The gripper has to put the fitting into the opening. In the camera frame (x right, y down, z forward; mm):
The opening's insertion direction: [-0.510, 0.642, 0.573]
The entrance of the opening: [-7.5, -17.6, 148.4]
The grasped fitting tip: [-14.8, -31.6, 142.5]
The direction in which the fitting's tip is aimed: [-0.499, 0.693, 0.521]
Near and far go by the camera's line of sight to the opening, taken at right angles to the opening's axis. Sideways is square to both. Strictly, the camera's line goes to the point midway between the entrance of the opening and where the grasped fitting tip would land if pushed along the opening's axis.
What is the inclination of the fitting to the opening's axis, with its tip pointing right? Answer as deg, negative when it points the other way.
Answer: 2

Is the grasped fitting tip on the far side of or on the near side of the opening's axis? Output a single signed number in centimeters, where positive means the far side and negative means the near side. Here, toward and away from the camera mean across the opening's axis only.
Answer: 0.16

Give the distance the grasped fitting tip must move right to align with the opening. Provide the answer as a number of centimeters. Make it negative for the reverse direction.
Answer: 1.44

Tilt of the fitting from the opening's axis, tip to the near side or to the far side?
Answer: Near side
